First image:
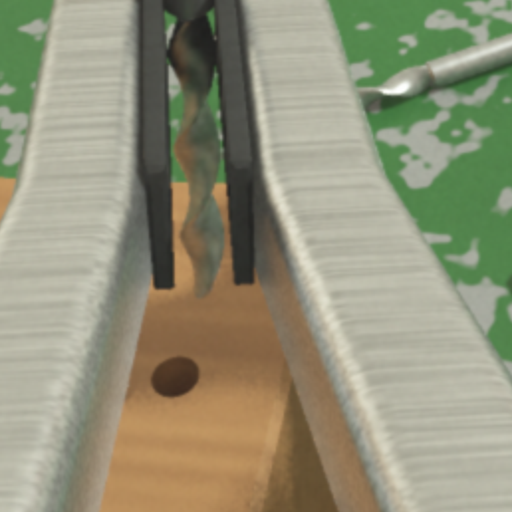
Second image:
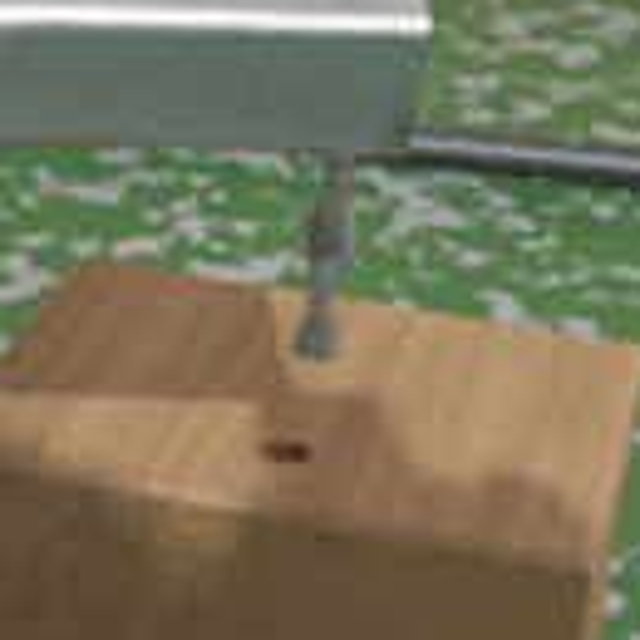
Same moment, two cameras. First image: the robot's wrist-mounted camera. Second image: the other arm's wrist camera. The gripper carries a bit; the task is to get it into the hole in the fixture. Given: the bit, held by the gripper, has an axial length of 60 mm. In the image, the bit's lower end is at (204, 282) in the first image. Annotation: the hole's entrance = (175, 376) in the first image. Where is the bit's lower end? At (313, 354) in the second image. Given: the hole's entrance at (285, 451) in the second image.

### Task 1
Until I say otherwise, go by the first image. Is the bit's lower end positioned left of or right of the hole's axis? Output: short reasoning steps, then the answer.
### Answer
Bottom at (204, 282), hole at (175, 376)
Gap along the axis ≈ 11.6 mm
Pushed straight in, it lands at (227, 361)
Its miss has a component of 54.0 px right
Scale that way ≈ 9.84 px/mm
Offset = 54.0 / 9.84 = 5.5 mm
Answer: Right
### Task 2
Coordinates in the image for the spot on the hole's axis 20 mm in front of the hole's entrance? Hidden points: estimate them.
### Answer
(130, 236)
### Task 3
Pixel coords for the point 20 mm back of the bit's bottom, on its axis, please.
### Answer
(195, 124)
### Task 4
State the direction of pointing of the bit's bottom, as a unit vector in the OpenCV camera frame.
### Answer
[0.05, 0.85, 0.52]
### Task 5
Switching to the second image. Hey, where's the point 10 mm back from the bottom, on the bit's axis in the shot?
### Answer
(326, 251)
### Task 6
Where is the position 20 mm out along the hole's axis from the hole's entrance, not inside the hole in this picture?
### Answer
(308, 238)
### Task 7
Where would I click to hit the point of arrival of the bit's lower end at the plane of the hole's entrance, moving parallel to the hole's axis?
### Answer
(299, 477)
